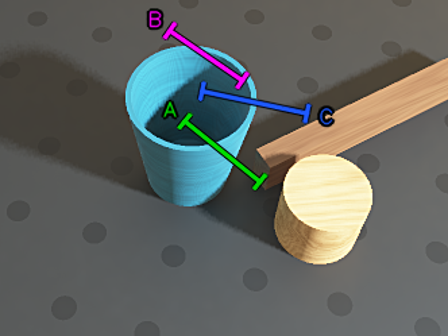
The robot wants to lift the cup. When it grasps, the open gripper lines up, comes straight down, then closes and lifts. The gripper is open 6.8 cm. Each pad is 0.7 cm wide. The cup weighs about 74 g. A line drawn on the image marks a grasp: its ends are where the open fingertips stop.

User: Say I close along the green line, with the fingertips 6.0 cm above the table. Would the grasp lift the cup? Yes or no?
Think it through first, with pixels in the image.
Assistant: Open fingertips: (184, 121) and (259, 181)
Way in: clear.
The fingers overlap it by 3.4 cm from their tips.
Width at the pads: 0.6 cm
Once gripped, the pads press on it about 5° from head-on.
Weight: about 74 g
Center of mass: (188, 138), 3.8 cm horizontally from the middle of where it's gripped
The pads can hold that.
Answer: Yes
